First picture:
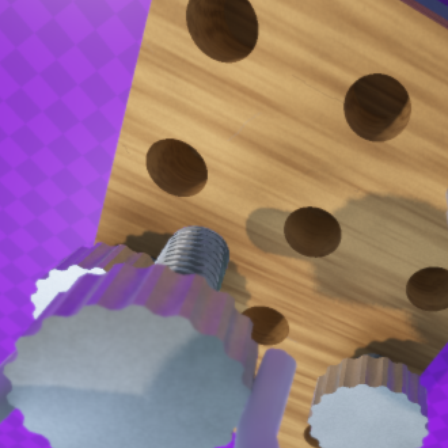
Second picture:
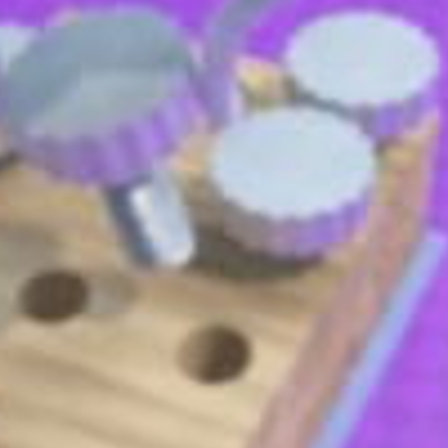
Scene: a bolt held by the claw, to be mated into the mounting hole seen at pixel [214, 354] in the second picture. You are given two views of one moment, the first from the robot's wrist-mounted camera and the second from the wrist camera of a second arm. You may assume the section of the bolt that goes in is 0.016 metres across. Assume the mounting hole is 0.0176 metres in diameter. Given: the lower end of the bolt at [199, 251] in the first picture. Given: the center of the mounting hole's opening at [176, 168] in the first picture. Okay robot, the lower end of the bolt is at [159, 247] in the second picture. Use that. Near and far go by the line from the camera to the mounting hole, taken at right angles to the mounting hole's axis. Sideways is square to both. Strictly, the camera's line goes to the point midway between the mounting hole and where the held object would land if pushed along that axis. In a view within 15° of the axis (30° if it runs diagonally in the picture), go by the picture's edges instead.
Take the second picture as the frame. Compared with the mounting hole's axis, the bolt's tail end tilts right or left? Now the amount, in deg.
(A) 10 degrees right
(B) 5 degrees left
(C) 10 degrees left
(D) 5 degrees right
C
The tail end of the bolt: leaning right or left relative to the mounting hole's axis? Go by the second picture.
left
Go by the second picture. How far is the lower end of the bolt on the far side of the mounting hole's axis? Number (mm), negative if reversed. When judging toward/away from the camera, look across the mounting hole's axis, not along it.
16
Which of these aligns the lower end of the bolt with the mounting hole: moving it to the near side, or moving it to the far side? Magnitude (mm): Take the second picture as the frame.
near side, 16 mm
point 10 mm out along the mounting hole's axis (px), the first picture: [160, 182]
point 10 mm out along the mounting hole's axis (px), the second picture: [212, 325]
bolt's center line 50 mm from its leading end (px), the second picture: [94, 72]
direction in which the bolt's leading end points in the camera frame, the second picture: [0.21, 0.62, 0.75]
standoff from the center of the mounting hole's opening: 19 mm
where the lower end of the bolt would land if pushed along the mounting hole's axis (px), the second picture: [166, 305]
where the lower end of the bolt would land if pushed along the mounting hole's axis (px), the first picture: [224, 218]
